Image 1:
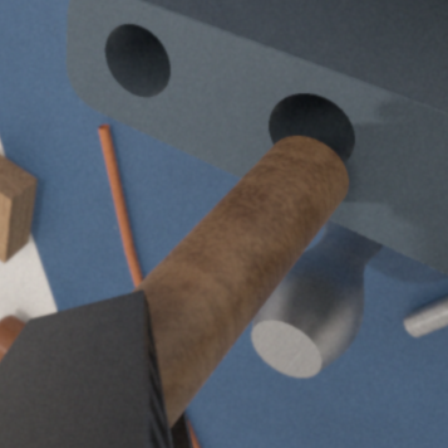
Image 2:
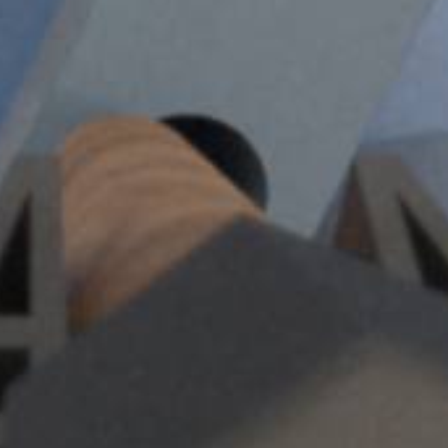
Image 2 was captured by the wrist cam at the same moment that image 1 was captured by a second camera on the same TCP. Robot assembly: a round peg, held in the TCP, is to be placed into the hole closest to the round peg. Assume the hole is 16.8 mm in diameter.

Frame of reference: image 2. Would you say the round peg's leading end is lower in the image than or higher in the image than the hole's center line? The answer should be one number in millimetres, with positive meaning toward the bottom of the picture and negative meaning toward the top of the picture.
-0.6
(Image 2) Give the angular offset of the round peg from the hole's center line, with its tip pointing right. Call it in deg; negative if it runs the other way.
0
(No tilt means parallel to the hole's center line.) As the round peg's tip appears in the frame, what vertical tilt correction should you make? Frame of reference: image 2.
Tip tilted up
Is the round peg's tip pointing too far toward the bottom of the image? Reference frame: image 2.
Yes
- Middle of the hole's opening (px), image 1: (310, 133)
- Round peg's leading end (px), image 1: (306, 174)
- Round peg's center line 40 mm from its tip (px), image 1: (194, 304)
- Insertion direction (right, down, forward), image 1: [0.58, -0.51, 0.64]
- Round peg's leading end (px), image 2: (124, 195)
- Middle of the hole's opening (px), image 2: (187, 193)
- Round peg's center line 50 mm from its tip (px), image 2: (183, 314)
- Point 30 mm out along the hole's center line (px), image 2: (231, 268)
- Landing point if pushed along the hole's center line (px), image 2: (121, 188)
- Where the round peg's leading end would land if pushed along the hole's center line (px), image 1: (313, 164)
